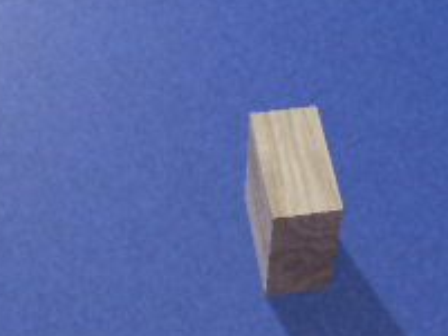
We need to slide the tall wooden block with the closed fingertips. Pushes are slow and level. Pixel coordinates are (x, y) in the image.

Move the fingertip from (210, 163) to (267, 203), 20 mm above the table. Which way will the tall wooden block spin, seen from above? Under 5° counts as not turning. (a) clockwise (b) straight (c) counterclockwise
a
